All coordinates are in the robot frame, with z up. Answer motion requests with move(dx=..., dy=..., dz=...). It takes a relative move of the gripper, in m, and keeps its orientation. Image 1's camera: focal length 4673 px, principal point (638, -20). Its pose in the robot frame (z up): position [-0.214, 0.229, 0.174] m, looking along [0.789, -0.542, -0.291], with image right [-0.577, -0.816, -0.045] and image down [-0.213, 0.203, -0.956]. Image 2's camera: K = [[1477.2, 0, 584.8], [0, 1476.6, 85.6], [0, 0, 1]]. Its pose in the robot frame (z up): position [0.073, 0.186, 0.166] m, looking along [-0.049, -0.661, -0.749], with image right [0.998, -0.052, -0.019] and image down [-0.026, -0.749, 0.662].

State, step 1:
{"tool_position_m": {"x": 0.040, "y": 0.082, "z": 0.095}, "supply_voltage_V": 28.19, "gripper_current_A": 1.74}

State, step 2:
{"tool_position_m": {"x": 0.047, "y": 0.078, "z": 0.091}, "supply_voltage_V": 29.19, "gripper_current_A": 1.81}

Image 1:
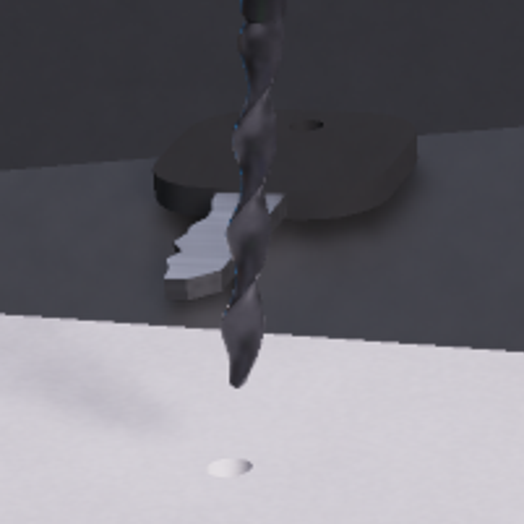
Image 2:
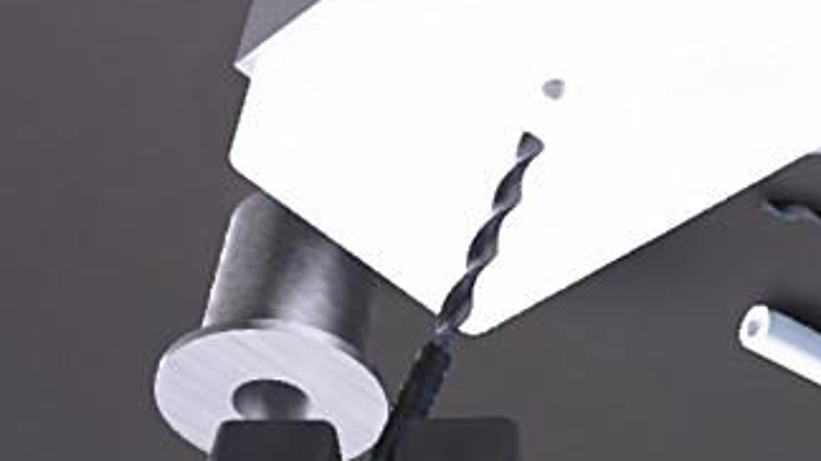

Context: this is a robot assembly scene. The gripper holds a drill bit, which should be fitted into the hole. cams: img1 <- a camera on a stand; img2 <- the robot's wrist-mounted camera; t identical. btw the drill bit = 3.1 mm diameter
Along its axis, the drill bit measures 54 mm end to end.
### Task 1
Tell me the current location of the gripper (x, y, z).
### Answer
{"x": 0.047, "y": 0.078, "z": 0.091}
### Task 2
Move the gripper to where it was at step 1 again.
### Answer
move(dx=-0.007, dy=0.004, dz=0.004)
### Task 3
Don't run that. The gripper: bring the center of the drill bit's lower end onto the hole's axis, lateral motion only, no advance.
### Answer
move(dx=0.002, dy=0.000, dz=0.000)
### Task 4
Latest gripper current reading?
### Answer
1.81 A
